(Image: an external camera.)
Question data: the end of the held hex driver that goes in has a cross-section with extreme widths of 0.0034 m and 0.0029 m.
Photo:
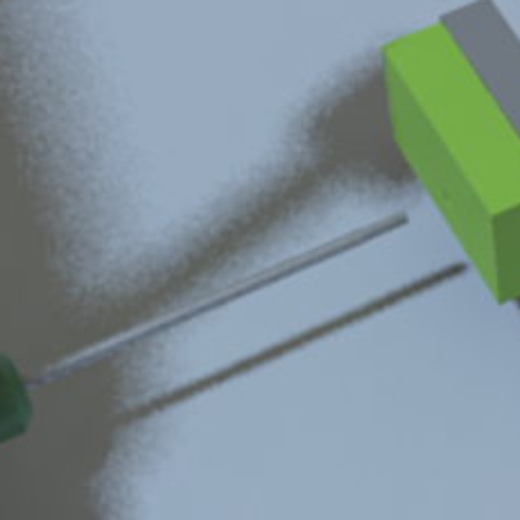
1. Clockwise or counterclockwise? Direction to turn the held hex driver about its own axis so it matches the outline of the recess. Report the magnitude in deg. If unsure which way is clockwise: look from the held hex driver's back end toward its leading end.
Can't tell exactly from this view: probably between 35° clockwise and 32° counterclockwise. A closer look or another angle would help.
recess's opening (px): [446, 199]
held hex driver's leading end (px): [405, 216]
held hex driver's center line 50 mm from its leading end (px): [184, 313]
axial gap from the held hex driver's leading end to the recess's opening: 9.5 mm
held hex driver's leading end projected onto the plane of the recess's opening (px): [446, 199]
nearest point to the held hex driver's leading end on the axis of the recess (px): [405, 216]
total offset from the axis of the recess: 0.0 mm
